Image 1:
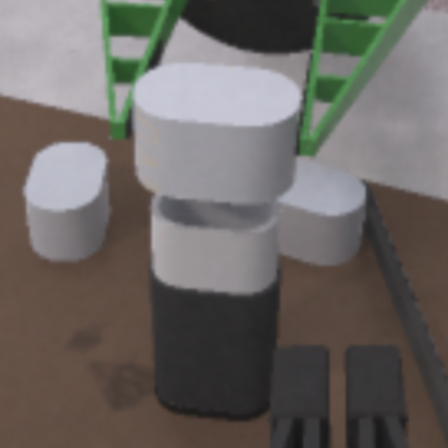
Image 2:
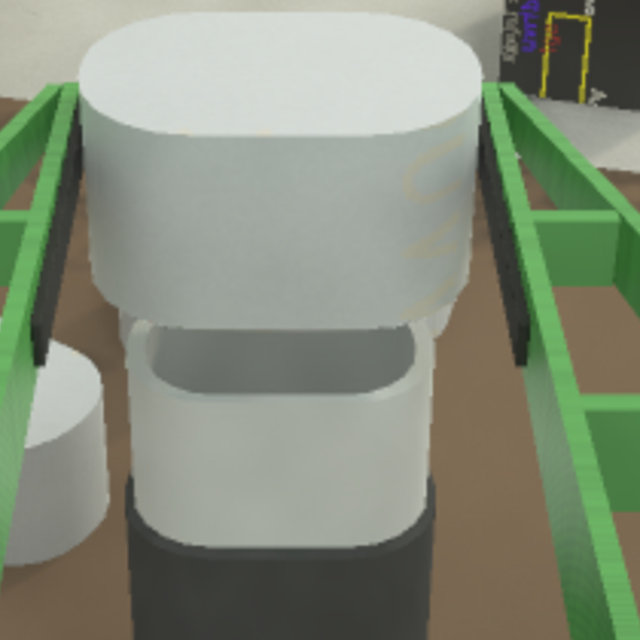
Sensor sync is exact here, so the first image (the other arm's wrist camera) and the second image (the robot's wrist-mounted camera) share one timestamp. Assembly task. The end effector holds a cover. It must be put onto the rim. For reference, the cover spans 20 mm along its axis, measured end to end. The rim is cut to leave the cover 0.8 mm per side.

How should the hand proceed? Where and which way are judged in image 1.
It's lined up and straight, so guide it straight on.
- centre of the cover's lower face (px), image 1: (215, 170)
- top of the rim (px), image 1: (215, 206)
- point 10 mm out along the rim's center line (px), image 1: (215, 171)
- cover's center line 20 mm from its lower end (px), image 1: (216, 94)
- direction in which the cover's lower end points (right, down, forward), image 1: [-0.05, 0.76, 0.65]
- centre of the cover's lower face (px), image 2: (280, 258)
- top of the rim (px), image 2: (280, 344)
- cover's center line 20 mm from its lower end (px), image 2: (280, 73)
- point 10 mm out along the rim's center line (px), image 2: (280, 260)
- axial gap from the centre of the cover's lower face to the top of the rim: 10 mm
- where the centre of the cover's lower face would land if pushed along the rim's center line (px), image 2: (280, 344)
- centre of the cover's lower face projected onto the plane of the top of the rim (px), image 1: (215, 206)

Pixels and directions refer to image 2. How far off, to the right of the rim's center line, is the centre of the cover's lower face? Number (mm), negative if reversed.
0
